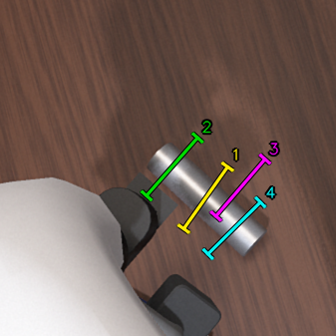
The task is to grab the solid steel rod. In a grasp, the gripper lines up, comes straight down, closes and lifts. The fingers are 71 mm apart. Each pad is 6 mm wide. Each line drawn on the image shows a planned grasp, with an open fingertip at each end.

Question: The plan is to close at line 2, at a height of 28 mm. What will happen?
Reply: It slips out of the fingers as they lift.
